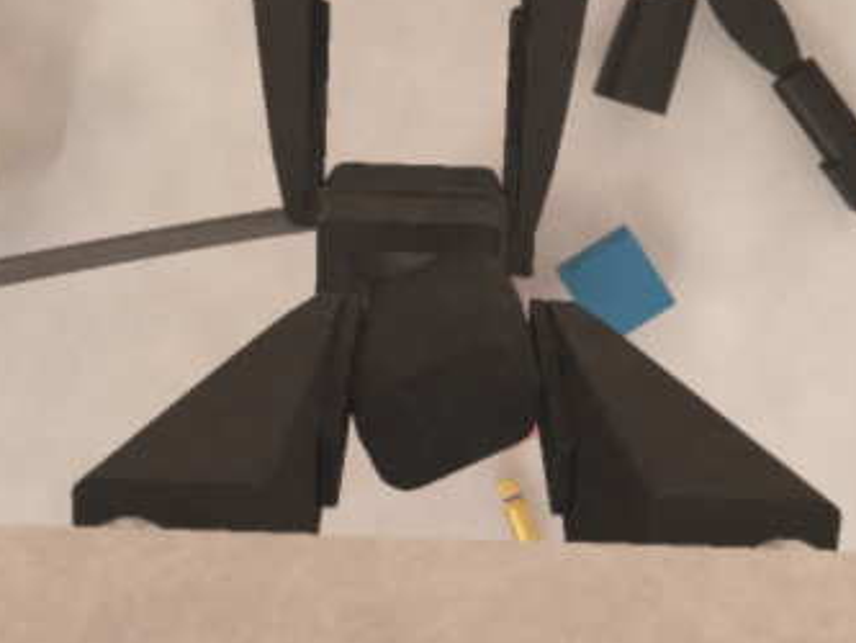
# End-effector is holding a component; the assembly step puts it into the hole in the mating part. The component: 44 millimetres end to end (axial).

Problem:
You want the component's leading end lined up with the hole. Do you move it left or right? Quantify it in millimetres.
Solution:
Left, 4.5 mm
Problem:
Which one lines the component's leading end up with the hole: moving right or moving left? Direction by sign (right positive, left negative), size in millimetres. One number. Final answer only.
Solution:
-4.5
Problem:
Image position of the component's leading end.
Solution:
(443, 283)
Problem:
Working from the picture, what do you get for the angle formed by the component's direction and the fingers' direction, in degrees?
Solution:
6 degrees
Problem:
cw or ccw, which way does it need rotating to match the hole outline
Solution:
cw
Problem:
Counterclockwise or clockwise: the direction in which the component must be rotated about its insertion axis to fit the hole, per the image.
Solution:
clockwise
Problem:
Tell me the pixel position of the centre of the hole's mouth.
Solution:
(407, 280)
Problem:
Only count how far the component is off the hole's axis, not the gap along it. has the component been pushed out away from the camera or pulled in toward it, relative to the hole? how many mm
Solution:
pulled in toward the camera, 0.9 mm
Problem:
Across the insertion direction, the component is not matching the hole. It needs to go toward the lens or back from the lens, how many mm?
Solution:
Back from the lens, 0.9 mm.
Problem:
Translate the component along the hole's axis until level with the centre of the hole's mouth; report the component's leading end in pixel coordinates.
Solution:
(443, 274)
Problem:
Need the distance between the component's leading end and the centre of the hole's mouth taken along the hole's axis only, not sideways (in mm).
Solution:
4.2 mm
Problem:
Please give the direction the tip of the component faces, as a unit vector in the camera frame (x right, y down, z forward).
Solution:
[0.00, -0.15, 0.99]
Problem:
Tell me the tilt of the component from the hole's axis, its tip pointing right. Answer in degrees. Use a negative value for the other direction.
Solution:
0
